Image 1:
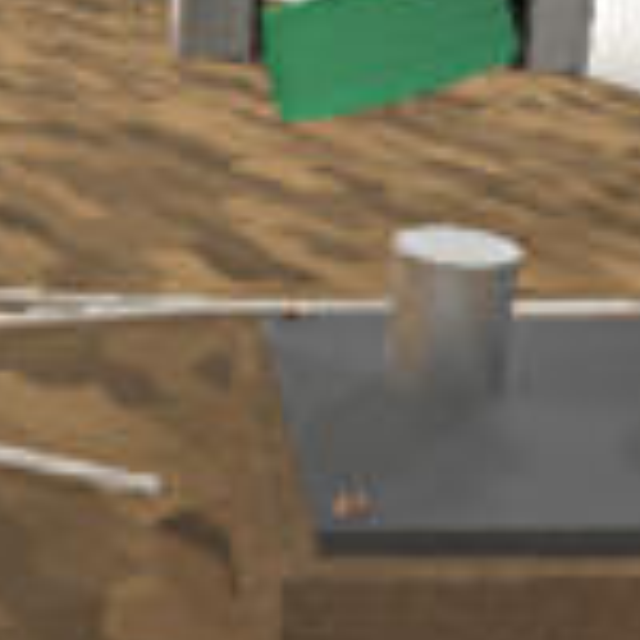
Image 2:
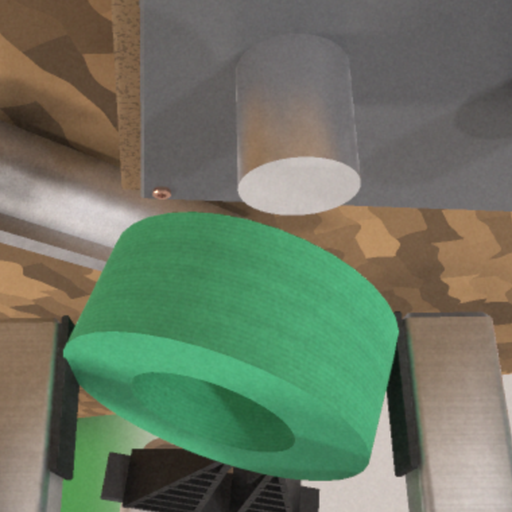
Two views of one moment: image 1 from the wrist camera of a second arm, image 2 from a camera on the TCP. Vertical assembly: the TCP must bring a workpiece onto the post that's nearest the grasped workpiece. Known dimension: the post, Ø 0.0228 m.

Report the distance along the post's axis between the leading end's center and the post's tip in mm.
26.9 mm
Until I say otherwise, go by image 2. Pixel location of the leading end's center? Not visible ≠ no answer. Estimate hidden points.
(251, 302)
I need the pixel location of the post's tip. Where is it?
(298, 188)
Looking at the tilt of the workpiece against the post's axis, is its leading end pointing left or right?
right
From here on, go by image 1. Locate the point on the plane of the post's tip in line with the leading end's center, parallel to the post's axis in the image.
(386, 224)
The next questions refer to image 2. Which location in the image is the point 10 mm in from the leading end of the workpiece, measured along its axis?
(231, 358)
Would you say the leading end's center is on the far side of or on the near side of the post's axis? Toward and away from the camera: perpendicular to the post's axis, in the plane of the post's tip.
near side
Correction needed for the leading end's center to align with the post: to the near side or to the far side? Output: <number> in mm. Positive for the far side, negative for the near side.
13.7
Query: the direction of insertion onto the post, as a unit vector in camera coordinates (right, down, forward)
[-0.01, -0.92, 0.40]
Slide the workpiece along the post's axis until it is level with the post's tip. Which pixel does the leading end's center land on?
(247, 153)
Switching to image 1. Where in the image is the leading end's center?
(399, 83)
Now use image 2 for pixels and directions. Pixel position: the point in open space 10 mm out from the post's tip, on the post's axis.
(301, 237)
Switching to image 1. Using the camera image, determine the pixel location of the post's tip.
(457, 245)
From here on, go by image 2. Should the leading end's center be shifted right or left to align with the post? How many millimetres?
8.9 mm right
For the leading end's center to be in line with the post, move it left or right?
right
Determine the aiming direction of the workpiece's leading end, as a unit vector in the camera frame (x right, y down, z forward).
[0.32, -0.80, 0.50]
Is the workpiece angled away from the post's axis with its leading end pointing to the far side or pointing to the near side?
far side
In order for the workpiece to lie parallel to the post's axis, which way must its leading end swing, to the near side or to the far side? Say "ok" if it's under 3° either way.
near side
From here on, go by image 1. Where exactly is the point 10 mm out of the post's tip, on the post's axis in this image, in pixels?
(463, 192)
